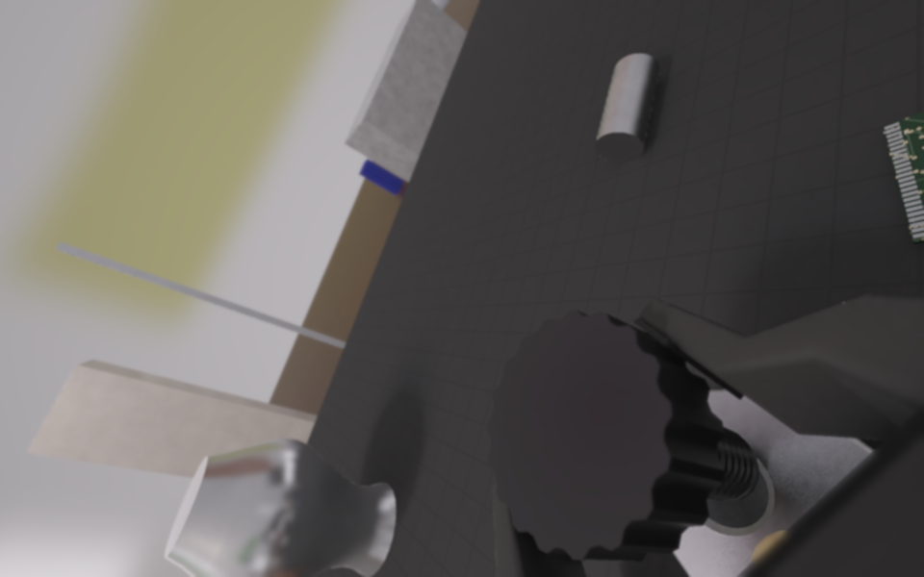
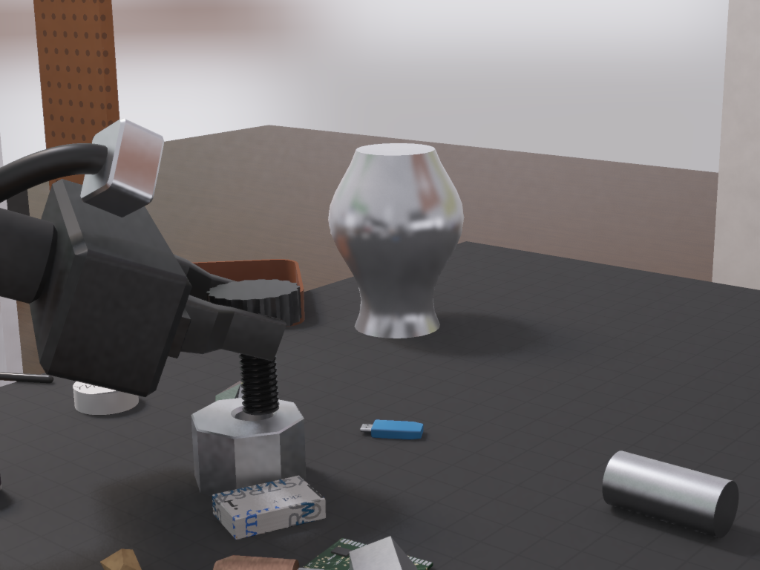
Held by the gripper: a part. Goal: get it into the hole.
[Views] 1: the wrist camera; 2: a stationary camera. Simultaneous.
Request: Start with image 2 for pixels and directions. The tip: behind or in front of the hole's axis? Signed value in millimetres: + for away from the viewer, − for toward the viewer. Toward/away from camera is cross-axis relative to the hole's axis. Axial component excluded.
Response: -4.2
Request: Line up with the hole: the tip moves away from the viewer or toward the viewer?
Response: away
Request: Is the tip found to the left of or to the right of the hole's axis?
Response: right
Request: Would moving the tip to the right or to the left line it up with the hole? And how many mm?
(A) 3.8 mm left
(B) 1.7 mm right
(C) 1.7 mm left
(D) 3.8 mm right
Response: A
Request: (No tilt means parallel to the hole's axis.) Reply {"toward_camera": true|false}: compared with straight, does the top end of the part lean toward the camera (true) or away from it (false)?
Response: {"toward_camera": false}
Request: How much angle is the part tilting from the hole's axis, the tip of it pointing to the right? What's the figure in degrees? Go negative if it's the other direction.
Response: 1
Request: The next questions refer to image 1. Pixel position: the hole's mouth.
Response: [722, 485]
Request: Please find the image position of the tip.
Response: [720, 463]
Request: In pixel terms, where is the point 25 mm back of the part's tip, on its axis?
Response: [670, 449]
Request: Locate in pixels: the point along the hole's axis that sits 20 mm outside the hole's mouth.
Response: [685, 473]
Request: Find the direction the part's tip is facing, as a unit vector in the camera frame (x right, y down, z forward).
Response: [0.81, 0.34, 0.47]
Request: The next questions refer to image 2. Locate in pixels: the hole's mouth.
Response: [254, 412]
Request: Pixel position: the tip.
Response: [261, 409]
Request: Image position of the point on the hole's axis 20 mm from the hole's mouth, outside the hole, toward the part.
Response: [252, 376]
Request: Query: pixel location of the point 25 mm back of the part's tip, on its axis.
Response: [258, 364]
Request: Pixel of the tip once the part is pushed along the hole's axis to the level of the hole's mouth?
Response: [261, 414]
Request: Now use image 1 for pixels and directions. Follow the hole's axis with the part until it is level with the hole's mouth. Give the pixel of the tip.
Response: [725, 464]
